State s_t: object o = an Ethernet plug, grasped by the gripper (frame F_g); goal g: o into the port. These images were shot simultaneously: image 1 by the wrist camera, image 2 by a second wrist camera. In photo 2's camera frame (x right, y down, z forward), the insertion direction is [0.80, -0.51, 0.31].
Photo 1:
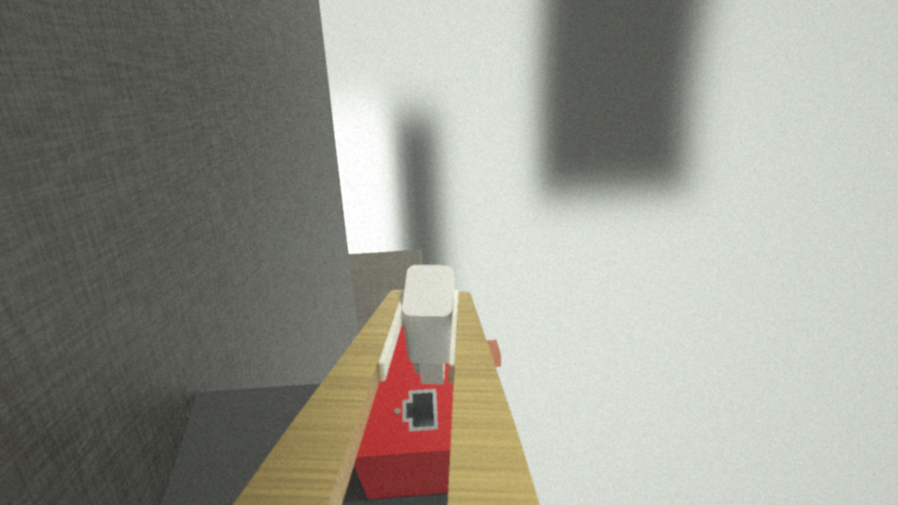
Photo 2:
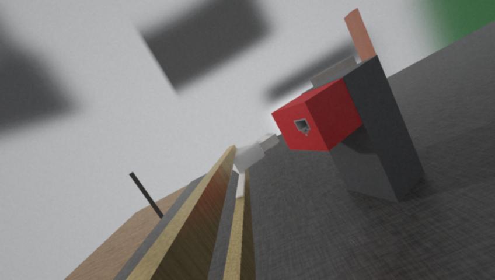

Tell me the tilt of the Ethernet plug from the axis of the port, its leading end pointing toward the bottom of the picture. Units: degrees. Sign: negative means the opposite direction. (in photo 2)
0
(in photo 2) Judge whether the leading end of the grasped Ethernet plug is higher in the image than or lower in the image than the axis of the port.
Higher
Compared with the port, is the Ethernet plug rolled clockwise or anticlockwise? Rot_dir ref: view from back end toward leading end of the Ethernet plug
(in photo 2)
Clockwise
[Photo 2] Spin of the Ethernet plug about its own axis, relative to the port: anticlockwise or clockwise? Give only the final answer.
Clockwise
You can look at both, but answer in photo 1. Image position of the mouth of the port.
(423, 409)
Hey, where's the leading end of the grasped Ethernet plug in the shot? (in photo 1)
(433, 366)
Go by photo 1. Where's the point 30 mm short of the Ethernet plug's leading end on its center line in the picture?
(429, 304)
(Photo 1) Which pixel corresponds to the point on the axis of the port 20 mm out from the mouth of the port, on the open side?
(419, 379)
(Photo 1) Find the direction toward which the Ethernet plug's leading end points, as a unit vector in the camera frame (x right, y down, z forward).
[0.01, 0.71, 0.71]
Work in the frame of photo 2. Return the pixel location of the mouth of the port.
(301, 124)
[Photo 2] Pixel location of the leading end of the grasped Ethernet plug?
(273, 136)
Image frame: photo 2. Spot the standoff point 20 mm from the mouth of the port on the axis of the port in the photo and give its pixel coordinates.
(282, 138)
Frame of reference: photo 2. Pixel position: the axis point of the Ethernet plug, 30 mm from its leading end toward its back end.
(239, 159)
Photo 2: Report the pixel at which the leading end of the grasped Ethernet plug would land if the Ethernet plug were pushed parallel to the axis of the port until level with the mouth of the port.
(298, 119)
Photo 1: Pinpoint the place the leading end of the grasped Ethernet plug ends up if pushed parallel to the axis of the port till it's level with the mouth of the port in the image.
(436, 406)
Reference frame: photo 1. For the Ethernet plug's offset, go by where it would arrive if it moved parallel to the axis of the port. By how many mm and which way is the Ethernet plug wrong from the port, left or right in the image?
5 mm right
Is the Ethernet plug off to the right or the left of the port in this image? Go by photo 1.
The right
